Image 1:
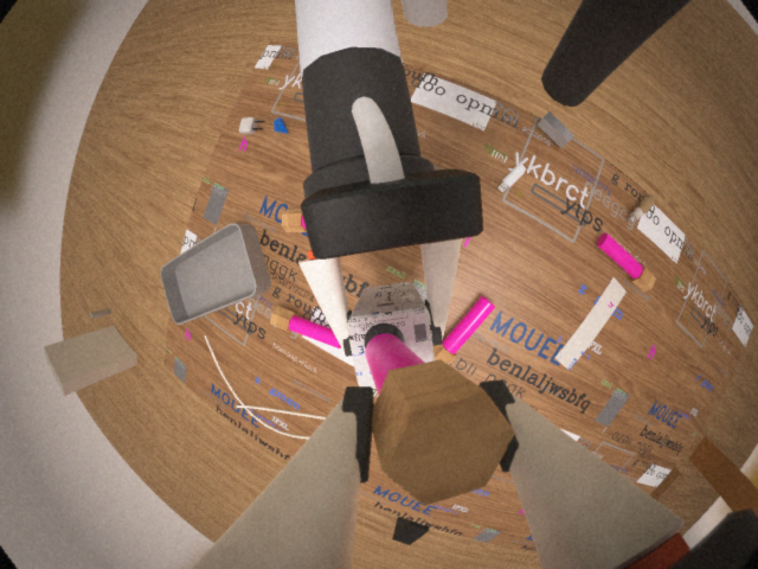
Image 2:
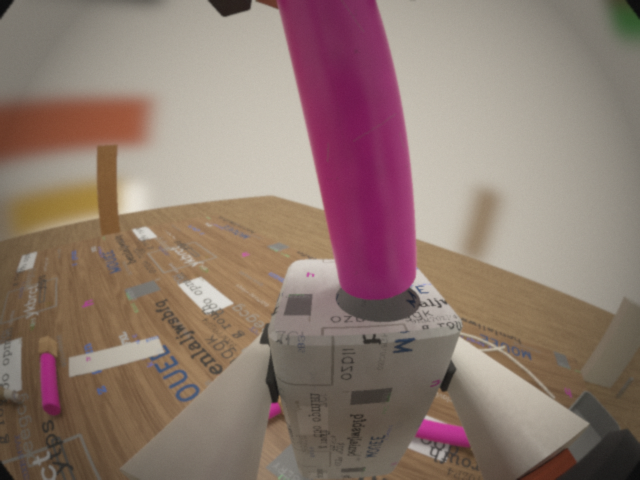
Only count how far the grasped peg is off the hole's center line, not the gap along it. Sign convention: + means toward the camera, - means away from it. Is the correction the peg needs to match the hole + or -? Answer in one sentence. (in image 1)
The correction is +.
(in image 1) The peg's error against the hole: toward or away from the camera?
Away
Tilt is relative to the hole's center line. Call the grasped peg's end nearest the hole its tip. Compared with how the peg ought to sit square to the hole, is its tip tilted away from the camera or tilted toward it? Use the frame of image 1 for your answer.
Away from the camera
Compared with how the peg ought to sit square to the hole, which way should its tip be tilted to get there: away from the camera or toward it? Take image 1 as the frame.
Toward it
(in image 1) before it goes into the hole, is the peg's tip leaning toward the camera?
no
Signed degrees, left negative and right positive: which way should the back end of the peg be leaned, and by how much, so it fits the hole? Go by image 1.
-9°
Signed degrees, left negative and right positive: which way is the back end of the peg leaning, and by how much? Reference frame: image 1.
+9°
